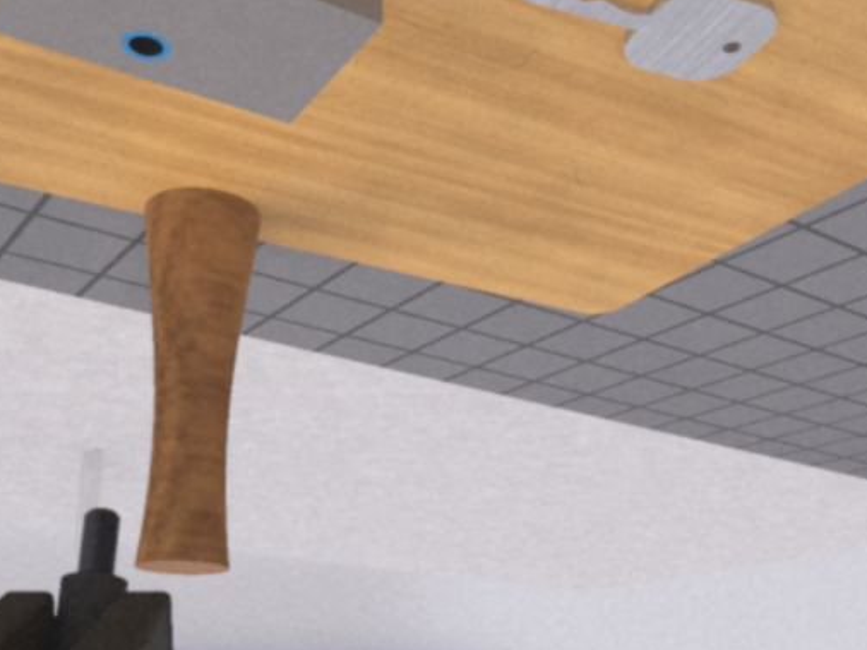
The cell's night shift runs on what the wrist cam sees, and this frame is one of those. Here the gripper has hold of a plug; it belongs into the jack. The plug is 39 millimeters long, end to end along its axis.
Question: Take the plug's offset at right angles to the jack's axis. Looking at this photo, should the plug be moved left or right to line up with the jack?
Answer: It should be moved right.

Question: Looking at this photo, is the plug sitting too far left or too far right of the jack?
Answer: It's sitting too far left.

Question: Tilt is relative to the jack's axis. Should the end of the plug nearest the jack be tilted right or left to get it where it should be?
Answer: left

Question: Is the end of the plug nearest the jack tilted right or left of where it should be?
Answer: right

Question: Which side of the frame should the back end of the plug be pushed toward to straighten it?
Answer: Right

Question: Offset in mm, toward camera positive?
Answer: 1.3 mm

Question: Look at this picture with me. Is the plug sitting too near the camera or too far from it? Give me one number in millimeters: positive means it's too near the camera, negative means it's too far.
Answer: +1.3 mm

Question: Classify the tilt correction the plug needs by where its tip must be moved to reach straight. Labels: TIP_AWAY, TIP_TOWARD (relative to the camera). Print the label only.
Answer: TIP_TOWARD

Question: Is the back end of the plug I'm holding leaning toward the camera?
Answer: Yes.
